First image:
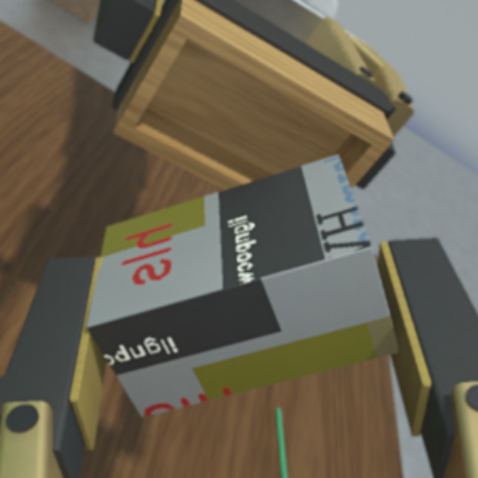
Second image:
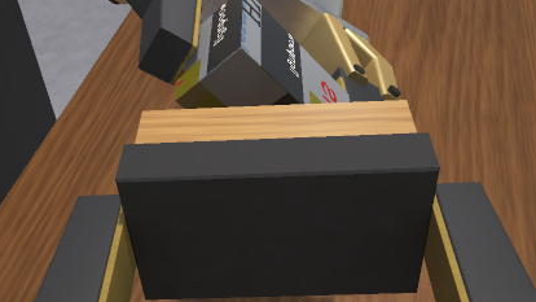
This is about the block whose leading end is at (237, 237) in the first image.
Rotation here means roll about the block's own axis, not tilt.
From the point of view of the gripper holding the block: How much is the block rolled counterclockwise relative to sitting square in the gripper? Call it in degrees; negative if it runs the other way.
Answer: +15
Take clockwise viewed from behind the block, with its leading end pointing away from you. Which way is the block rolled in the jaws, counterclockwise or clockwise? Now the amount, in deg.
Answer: counterclockwise, 15°
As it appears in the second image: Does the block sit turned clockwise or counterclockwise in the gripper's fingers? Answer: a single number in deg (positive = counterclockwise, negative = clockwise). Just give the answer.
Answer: -15
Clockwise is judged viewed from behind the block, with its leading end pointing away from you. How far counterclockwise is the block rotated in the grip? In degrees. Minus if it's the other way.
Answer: +15
